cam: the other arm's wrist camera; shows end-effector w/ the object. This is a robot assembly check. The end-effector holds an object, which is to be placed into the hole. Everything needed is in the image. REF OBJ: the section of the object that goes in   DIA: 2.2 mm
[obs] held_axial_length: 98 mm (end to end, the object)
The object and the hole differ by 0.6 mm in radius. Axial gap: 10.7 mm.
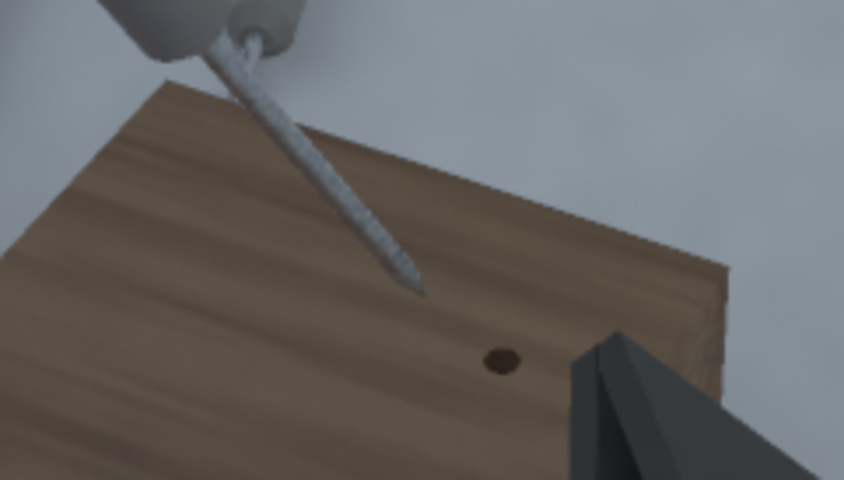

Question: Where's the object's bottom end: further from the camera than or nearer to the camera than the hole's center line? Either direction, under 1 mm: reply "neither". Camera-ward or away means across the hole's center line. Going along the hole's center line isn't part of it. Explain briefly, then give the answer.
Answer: Tip at (424, 296), hole at (502, 361)
Gap along the axis ≈ 10.7 mm
Pushed straight in, it lands at (429, 386)
Its miss has a component of 22.7 px nearer to the camera
Scale that way ≈ 8.13 px/mm
Offset = 22.7 / 8.13 = 2.8 mm
So: nearer
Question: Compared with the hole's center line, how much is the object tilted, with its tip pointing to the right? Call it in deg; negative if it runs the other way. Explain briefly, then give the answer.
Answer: Tip at (424, 296)
30 mm back along its center line: (243, 84)
If it were straight, that would be at (410, 10)
The difference has a component of 169.7 px to the left
At about 13.15 px/mm, that's 169.7 / 13.15 = 12.9 mm
Its tail end leans asin(12.9 / 30) = 25° that way, so its tip points to the right
So: 25
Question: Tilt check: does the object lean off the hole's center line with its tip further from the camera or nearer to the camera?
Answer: further
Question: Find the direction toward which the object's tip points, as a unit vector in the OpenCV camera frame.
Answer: [0.43, 0.49, 0.76]
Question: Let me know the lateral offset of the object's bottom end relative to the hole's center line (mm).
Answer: 7.0
